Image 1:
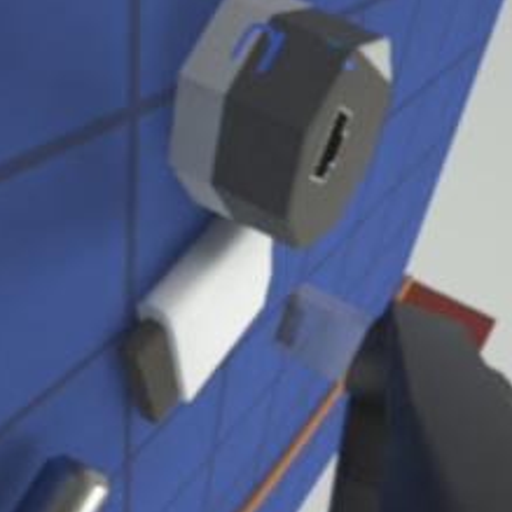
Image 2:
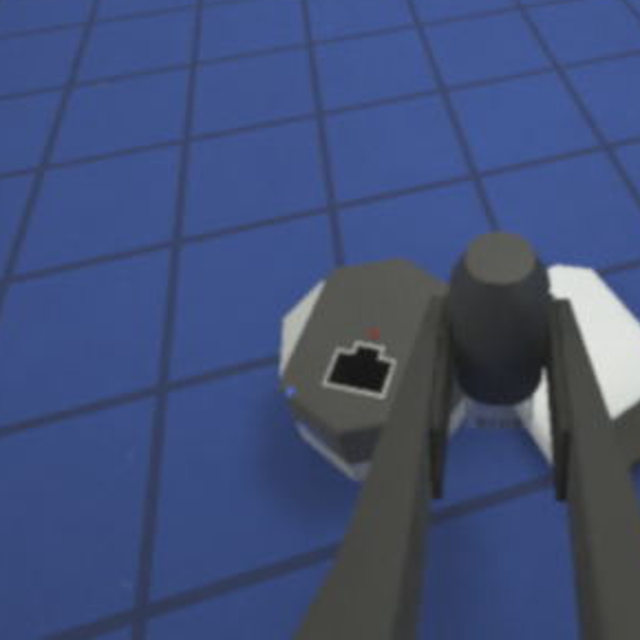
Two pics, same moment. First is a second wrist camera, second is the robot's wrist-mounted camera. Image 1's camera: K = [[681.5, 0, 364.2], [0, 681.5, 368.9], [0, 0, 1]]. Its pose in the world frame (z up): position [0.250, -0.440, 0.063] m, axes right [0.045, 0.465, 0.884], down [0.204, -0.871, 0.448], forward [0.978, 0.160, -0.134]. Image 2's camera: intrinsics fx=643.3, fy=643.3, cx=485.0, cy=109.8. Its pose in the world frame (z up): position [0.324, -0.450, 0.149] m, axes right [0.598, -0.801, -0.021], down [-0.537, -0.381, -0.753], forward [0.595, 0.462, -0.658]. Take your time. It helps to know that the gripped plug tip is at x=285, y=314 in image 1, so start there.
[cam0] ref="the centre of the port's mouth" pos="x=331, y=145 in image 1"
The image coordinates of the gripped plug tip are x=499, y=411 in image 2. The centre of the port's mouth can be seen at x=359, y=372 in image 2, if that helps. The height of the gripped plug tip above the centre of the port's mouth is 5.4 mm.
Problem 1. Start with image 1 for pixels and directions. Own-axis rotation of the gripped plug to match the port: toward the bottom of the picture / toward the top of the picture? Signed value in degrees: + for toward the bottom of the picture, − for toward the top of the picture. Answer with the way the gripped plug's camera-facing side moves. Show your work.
Across its tip, its midline runs from x=275, y=342 to x=295, y=286
Matched to the port, that would run from x=273, y=343 to x=297, y=285
So it's rolled about 11° toward the bottom of the picture
=> -11
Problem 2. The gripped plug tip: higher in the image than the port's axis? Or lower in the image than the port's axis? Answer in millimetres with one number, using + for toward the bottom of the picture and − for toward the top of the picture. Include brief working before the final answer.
Tip at x=285, y=314, port at x=331, y=145
Gap along the axis ≈ 5.4 mm
Pushed straight in, it lands at x=259, y=301
Its miss has a component of 171.6 px toward the bottom of the picture
Scale that way ≈ 5.73 px/mm
Offset = 171.6 / 5.73 = 29.9 mm
=> +29.9
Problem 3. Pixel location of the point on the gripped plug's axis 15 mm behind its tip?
x=360, y=351
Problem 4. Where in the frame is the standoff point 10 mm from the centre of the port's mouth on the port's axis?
x=382, y=169
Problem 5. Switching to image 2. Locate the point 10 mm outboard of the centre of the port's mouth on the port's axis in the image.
x=352, y=347
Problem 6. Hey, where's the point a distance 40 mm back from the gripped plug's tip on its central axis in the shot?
x=500, y=276
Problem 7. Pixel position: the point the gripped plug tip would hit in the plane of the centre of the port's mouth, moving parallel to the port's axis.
x=499, y=423
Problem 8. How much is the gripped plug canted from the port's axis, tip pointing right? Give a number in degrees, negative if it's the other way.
-1
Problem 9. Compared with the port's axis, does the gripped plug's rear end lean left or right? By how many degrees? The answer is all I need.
right, 1°
